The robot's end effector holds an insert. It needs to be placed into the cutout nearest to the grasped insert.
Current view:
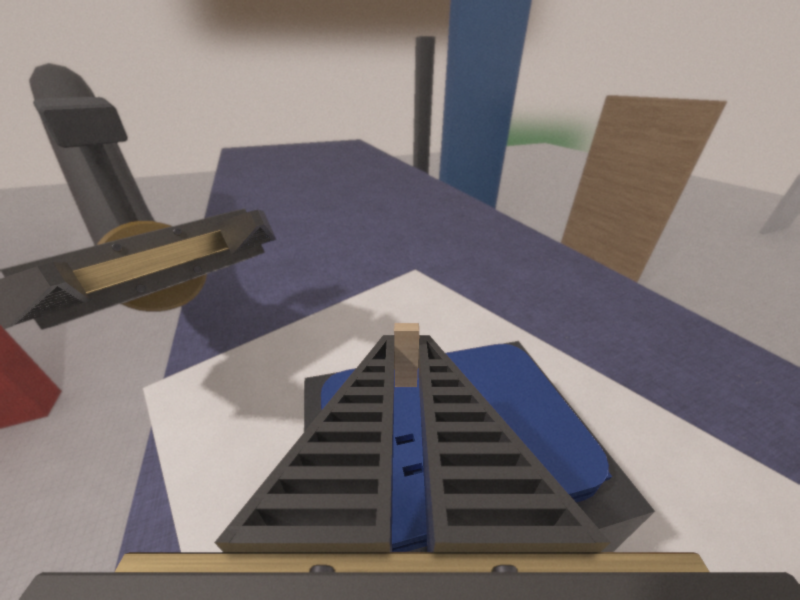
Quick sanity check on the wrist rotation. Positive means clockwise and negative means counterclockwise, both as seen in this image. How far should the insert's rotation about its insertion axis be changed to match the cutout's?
-13.3°
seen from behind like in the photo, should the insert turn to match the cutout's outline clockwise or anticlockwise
anticlockwise
